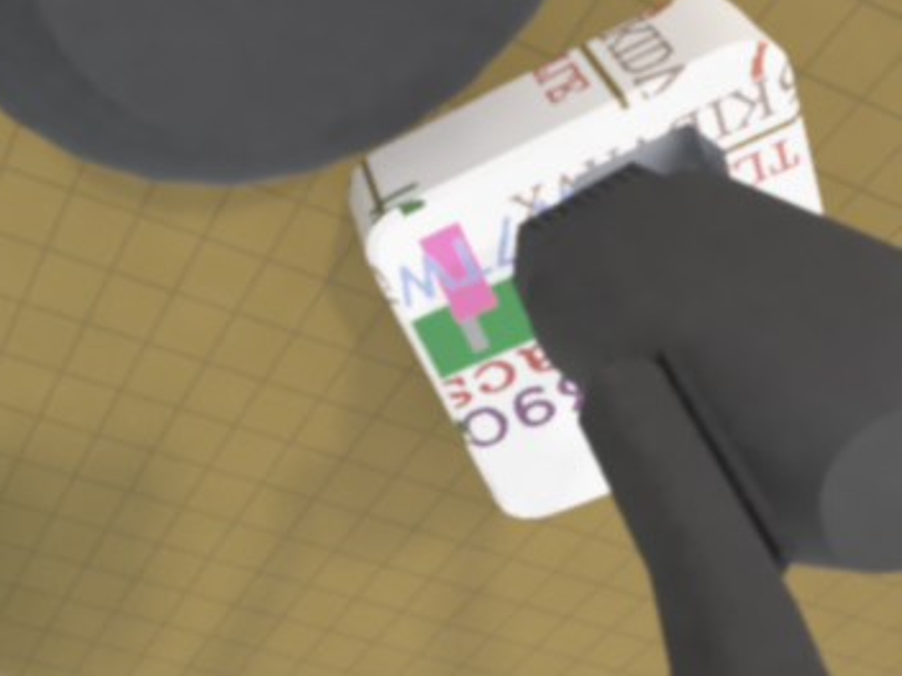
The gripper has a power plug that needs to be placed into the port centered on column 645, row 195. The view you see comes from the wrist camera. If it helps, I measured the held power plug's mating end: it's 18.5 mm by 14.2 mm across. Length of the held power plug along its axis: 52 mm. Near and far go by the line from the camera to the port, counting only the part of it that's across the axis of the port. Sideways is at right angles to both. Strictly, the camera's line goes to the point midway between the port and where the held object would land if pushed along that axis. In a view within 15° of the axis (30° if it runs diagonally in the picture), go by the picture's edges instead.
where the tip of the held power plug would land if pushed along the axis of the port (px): [546, 166]
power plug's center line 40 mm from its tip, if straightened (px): [751, 513]

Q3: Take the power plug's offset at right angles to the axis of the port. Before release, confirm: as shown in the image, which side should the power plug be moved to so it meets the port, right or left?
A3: Right

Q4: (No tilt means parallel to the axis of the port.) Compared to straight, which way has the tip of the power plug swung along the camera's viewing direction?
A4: Away from the camera

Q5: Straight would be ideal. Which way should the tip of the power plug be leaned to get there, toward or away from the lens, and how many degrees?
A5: Toward the lens, 9°

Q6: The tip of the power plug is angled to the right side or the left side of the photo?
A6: It is angled to the left side.
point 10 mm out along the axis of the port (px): [676, 240]

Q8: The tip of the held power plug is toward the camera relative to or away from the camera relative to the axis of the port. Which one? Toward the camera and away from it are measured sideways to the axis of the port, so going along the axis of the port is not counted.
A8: toward

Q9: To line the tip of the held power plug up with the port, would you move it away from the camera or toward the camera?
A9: away
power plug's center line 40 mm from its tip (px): [832, 399]

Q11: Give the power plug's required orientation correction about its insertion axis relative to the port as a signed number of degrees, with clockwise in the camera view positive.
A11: -2°

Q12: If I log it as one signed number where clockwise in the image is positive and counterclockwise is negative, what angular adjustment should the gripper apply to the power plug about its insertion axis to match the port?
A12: -2°
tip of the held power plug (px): [594, 248]
